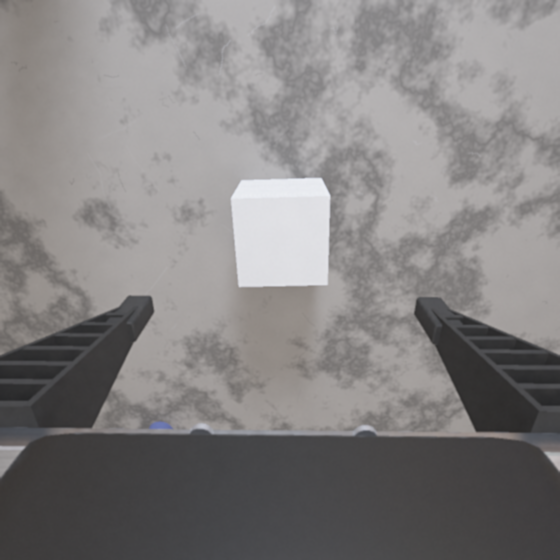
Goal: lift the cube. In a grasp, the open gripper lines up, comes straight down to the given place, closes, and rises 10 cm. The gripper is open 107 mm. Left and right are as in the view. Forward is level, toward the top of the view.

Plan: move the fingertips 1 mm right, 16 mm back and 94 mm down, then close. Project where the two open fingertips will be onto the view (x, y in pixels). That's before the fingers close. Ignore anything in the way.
[204, 256] and [366, 257]

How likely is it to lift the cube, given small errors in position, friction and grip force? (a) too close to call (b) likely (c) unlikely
b

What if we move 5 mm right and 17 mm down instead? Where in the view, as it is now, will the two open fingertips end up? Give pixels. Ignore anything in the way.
[176, 286] and [414, 287]

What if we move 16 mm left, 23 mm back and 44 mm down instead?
[157, 302] and [353, 303]
